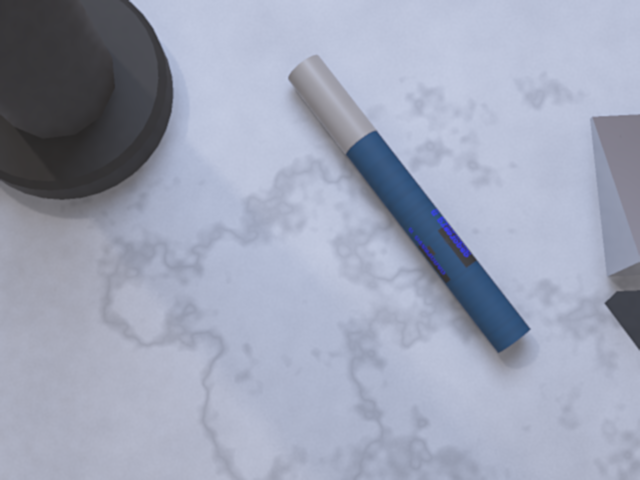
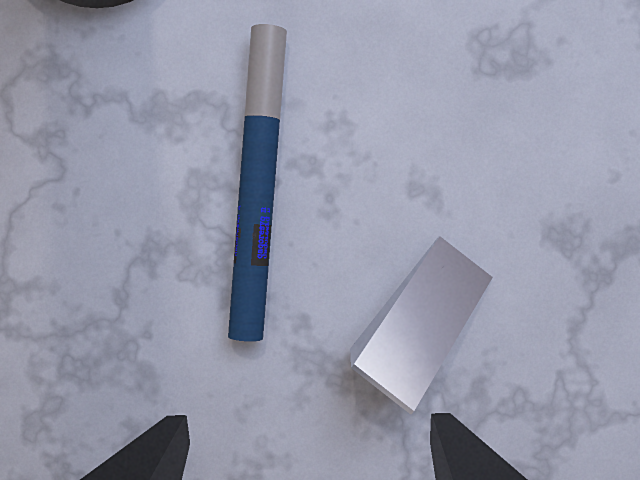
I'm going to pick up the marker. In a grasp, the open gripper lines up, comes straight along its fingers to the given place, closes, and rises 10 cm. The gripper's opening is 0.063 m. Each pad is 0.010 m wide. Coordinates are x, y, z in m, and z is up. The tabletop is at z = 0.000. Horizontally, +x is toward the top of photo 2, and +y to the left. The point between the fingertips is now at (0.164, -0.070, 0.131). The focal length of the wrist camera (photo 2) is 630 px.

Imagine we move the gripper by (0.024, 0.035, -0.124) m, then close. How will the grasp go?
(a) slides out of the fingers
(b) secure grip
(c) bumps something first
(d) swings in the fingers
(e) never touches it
b

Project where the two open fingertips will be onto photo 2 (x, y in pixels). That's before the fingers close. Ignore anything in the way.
(179, 288) and (316, 286)

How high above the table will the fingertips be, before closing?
0.007 m

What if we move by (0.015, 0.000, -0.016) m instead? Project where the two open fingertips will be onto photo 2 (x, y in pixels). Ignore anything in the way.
(202, 358) and (422, 356)
